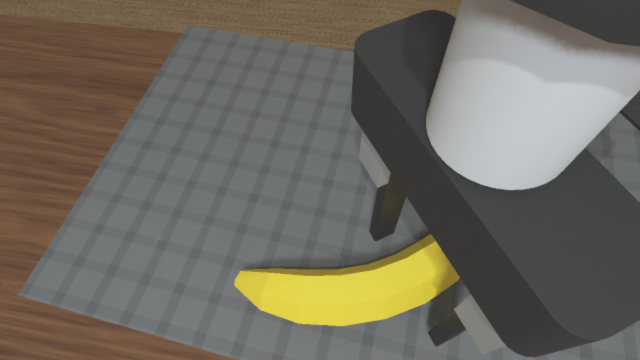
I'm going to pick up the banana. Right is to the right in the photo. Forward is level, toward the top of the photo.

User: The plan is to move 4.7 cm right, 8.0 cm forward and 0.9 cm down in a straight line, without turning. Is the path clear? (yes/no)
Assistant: no
